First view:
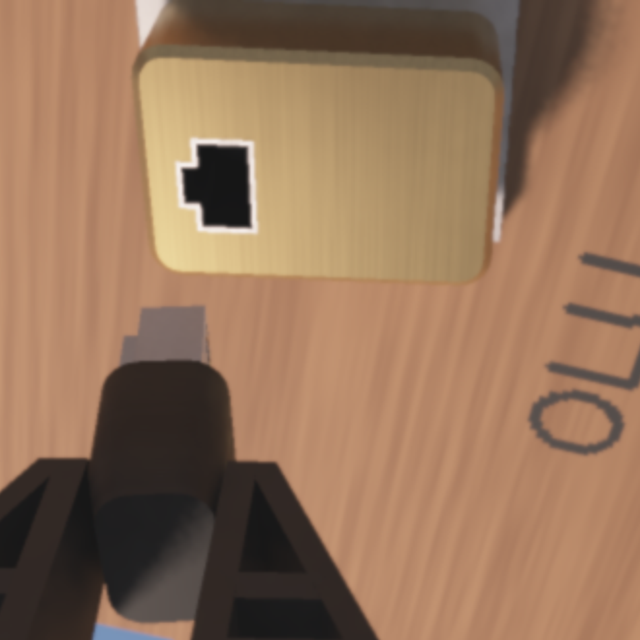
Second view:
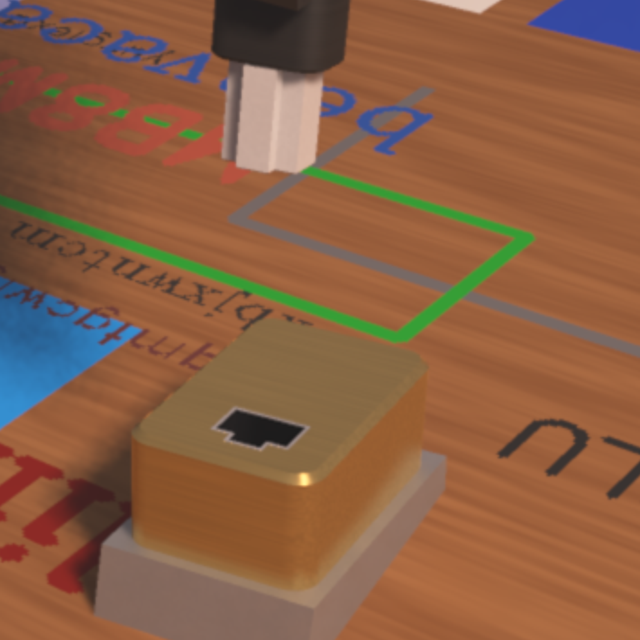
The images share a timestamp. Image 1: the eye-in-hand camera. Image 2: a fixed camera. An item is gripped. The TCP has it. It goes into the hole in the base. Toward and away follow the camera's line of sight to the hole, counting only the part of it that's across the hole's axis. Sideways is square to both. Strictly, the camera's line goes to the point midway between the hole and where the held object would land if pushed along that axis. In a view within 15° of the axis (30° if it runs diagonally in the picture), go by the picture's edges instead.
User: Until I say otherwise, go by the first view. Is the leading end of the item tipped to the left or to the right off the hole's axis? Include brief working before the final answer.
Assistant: Leading end at (179, 352)
30 mm back along its center line: (163, 530)
If it were straight, that would be at (127, 528)
The difference has a component of 34.5 px to the right
At about 11.41 px/mm, that's 34.5 / 11.41 = 3.0 mm
Its rear end leans asin(3.0 / 30) = 6° that way, so its leading end points to the left
Answer: left
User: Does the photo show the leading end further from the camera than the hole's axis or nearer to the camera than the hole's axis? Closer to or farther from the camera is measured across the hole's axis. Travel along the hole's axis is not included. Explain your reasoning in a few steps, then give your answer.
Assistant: The first view: leading end at (179, 352), hole at (224, 187)
The second view: leading end at (268, 162), hole at (260, 428)
Let g be the gap along the axis, d the offset away from the first view's camera, and s the offset to the right in the first view
s ≈ 0.3 mm
In the first view it looks 18.1 mm out along the axis: 0.44 g + 0.9 d = 18.1
In the second view it looks 37.9 mm out along the axis: 0.87 g - 0.34 d + 0.35 s = 37.9
Solving: g = 43.1 mm, d = -0.9 mm
Answer: nearer
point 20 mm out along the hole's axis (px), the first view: (204, 257)
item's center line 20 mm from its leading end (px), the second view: (280, 22)
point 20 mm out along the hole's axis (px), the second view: (264, 310)
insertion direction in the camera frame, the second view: [0.01, 0.86, 0.51]
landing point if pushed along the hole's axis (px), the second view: (258, 425)
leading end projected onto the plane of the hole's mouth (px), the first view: (228, 183)
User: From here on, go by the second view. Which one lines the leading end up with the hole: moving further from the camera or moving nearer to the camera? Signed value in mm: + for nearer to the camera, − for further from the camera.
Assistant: 0.7
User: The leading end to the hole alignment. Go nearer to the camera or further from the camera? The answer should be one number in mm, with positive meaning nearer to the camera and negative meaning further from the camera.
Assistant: 0.7
